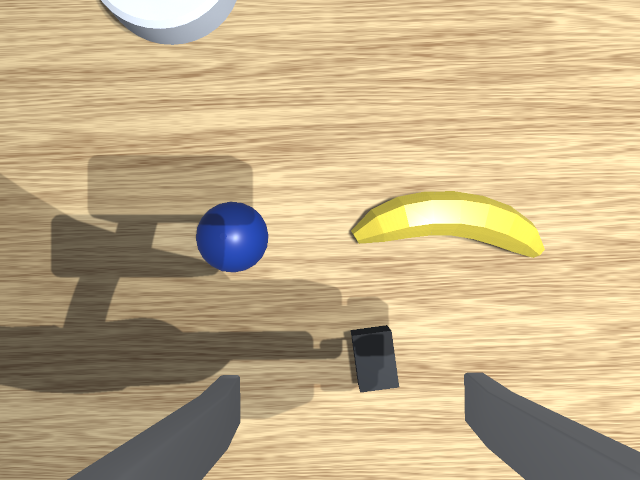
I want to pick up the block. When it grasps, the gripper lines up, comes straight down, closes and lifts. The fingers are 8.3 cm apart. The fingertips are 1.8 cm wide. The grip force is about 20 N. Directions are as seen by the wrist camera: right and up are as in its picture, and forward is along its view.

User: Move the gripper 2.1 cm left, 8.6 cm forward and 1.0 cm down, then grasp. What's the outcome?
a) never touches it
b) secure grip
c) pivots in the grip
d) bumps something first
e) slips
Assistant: d

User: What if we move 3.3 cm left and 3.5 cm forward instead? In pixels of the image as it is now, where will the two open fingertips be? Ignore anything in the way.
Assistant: [187, 366] and [364, 364]

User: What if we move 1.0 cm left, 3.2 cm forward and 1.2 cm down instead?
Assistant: [234, 394] and [414, 393]
